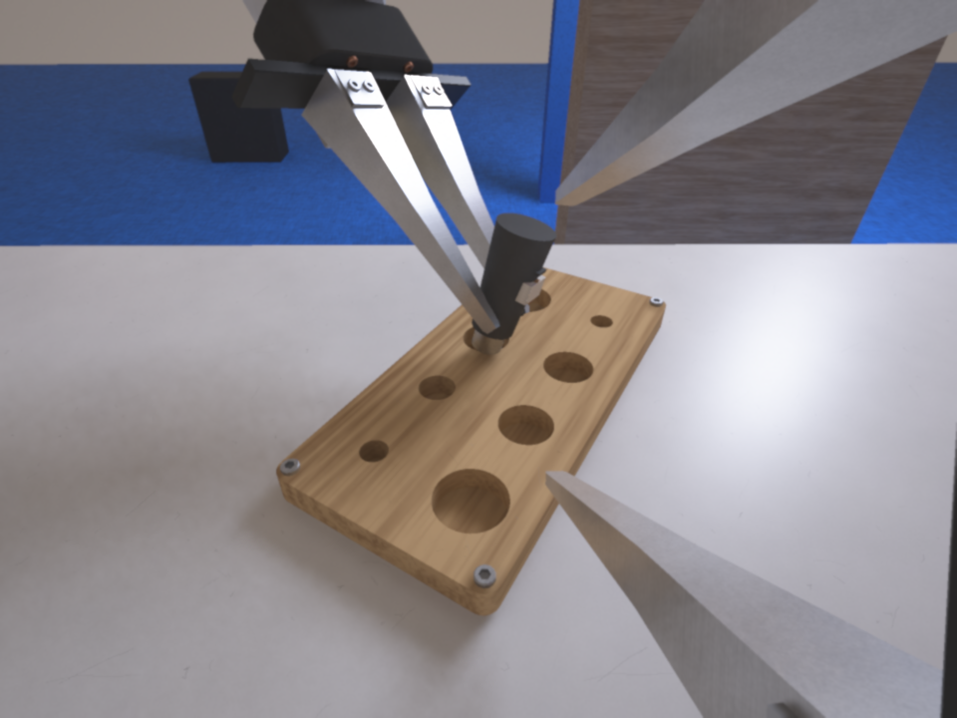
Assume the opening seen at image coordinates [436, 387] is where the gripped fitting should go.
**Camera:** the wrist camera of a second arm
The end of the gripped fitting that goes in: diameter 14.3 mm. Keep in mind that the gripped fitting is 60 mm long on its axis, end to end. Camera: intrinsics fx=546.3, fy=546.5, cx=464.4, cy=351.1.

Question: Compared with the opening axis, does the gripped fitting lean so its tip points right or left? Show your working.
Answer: Tip at [486, 345]
50 mm back along its center line: [518, 249]
If it were straight, that would be at [488, 247]
The difference has a component of 30.5 px right
At about 2.43 px/mm, that's 30.5 / 2.43 = 12.6 mm
Its top leans asin(12.6 / 50) = 15° that way, so its tip points left
=> Left
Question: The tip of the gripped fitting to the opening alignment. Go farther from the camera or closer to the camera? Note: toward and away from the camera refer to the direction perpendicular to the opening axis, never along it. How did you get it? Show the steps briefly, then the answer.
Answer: Tip at [486, 345], opening at [436, 387]
Gap along the axis ≈ 3.8 mm
Pushed straight in, it lands at [486, 352]
Its miss has a component of 34.8 px farther from the camera
Scale that way ≈ 1.4 px/mm
Offset = 34.8 / 1.4 = 24.9 mm
=> Closer
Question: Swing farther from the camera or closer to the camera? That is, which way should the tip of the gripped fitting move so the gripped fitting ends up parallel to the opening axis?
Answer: Farther
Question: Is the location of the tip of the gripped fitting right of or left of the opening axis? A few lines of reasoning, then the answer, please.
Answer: Tip at [486, 345], opening at [436, 387]
Gap along the axis ≈ 3.8 mm
Pushed straight in, it lands at [486, 352]
Its miss has a component of 49.2 px right
Scale that way ≈ 2.22 px/mm
Offset = 49.2 / 2.22 = 22.2 mm
=> Right
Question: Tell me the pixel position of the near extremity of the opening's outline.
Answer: [436, 400]
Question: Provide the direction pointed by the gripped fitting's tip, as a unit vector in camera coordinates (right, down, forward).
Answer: [-0.25, 0.80, 0.55]
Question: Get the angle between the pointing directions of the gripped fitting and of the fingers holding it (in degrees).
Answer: 58 deg
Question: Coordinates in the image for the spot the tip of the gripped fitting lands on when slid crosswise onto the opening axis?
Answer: [436, 380]
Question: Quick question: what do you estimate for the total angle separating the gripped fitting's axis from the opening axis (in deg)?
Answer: 15 deg
